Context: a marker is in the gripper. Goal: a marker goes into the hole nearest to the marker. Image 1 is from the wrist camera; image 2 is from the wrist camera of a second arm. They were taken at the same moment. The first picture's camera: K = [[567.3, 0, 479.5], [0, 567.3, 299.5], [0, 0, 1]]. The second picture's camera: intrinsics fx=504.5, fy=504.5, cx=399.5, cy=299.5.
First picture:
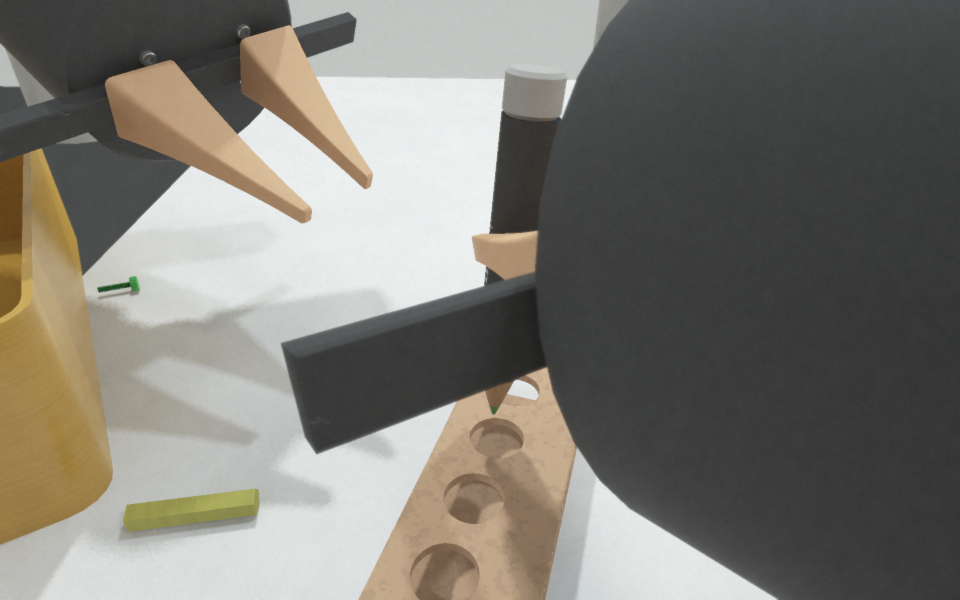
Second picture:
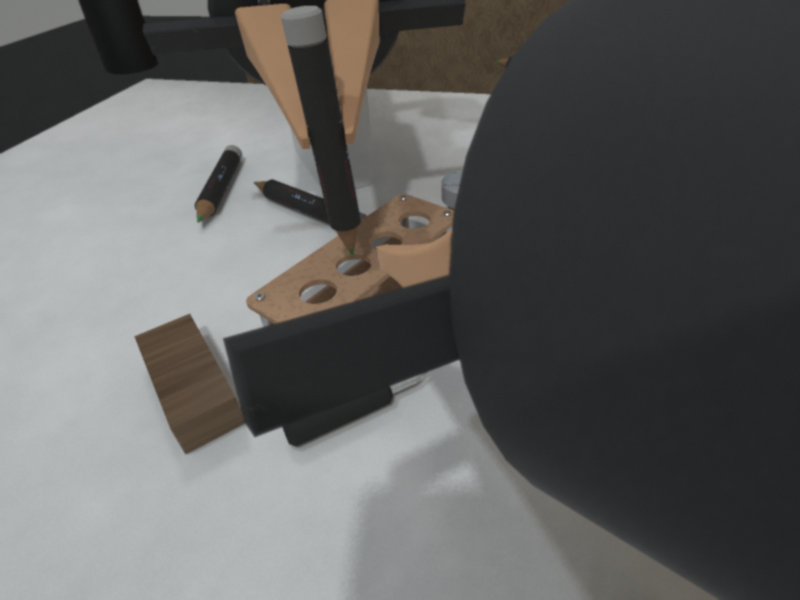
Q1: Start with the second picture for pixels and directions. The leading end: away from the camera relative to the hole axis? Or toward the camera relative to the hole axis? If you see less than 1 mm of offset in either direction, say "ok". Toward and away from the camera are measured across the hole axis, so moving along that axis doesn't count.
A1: toward

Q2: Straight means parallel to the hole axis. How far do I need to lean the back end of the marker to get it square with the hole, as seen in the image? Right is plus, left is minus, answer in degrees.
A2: 3°

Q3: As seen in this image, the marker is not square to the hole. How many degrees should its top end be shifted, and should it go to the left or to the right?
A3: 3 degrees, to the right
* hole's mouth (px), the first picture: [496, 437]
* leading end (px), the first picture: [493, 412]
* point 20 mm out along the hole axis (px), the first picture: [500, 385]
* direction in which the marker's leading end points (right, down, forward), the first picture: [-0.08, 0.86, 0.51]
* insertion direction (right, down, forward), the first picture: [-0.03, 0.84, 0.53]
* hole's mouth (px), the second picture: [353, 264]
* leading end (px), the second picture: [352, 254]
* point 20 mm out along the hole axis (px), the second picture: [348, 227]
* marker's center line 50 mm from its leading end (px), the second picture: [329, 145]
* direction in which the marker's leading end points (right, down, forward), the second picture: [0.11, 0.75, 0.66]
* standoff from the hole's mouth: 0.76 cm
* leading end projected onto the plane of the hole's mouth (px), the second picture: [354, 268]
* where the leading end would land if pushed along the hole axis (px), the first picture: [492, 431]
